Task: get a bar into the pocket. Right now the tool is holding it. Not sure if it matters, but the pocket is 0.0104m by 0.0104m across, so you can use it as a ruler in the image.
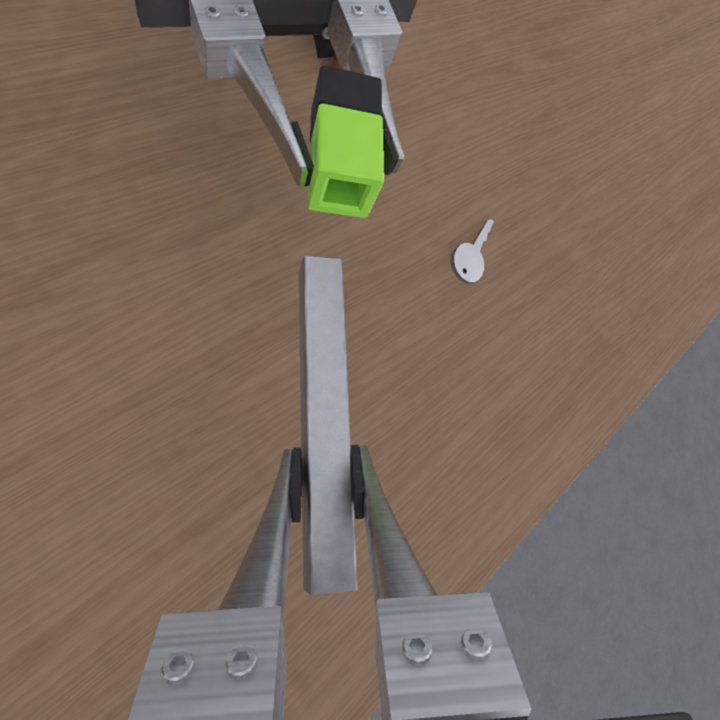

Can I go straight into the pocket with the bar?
No. Swing the bar's back end 3° left, pivoting on its tip. Shift the bar 6 mm right and 1 mm toward the camera. Then push it straight in.

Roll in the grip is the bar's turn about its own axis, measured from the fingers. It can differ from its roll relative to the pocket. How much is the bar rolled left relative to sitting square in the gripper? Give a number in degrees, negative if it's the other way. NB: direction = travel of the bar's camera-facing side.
-12

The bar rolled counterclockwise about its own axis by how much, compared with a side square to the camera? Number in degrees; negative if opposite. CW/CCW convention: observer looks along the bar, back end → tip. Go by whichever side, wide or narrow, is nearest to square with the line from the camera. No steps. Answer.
-11

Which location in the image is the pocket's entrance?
[344, 196]

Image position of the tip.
[319, 267]

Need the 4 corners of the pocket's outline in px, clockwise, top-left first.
[329, 180], [367, 187], [357, 209], [322, 204]

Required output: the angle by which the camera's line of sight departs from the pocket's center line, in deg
54°

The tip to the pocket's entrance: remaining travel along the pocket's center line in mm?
21 mm

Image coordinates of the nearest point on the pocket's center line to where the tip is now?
[343, 265]

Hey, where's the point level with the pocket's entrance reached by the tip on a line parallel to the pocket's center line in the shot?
[321, 197]

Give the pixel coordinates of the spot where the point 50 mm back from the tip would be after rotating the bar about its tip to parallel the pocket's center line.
[315, 462]
